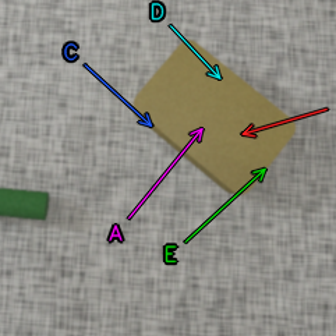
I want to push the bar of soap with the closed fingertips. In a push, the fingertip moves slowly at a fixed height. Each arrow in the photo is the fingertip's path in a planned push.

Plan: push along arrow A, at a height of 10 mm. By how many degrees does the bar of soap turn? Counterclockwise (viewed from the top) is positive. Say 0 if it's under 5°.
0
